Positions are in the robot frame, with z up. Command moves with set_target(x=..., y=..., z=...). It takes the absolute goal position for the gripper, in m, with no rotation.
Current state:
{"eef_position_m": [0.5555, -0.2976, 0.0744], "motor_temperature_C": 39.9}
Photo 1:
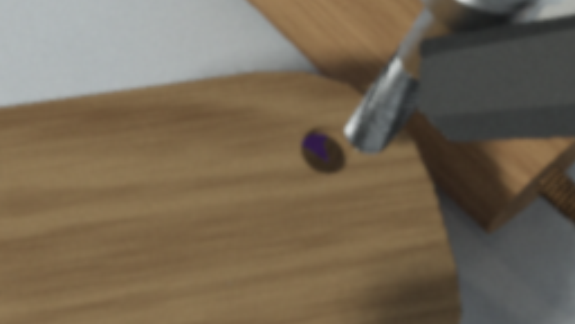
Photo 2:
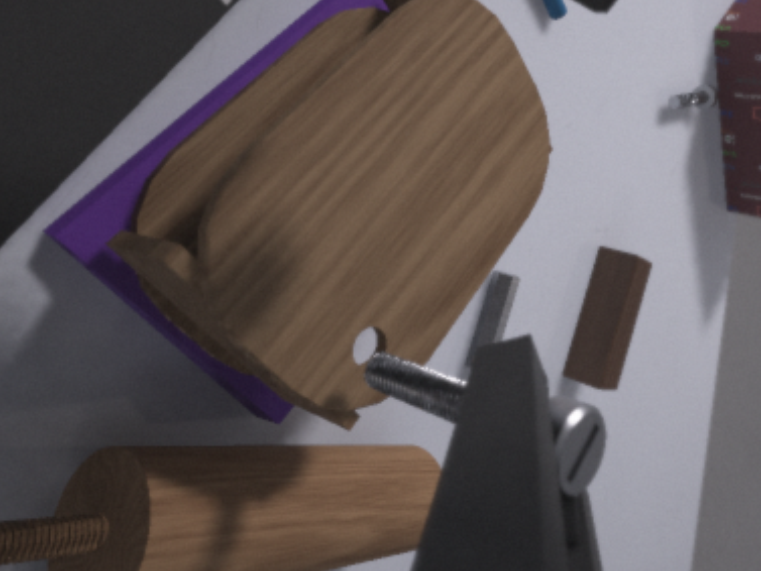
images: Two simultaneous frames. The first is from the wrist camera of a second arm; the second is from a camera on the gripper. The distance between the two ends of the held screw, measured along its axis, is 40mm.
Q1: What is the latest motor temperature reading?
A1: 39.9 C
